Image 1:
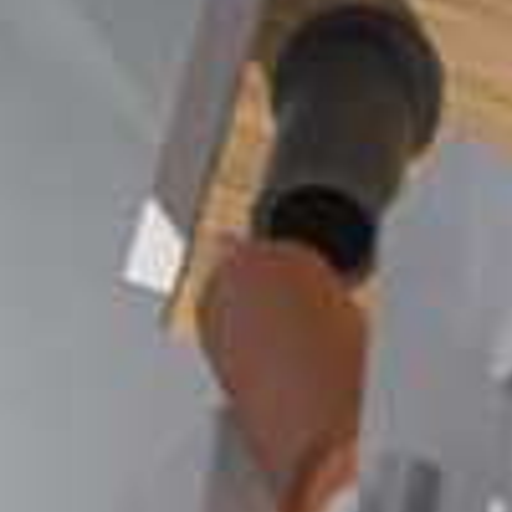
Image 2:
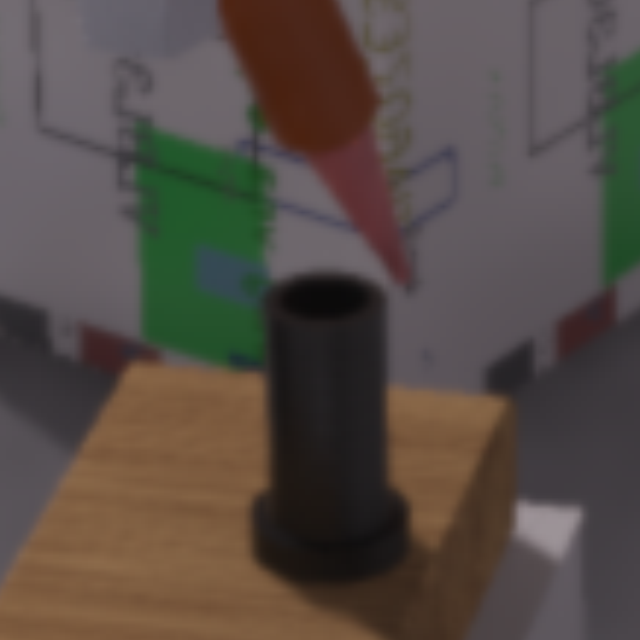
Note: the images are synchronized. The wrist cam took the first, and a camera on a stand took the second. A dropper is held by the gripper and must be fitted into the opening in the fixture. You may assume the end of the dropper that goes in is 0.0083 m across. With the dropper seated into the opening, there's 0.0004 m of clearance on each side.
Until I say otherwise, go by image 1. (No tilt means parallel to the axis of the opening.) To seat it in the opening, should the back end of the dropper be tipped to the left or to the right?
left

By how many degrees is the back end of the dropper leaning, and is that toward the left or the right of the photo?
12.7°, toward the right.

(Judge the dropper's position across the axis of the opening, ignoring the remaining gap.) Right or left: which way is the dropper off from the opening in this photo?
It's off to the left.

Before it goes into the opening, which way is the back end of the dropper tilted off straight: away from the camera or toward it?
The back end is tilted 21.5° toward the camera.

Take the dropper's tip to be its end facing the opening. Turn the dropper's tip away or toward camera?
toward
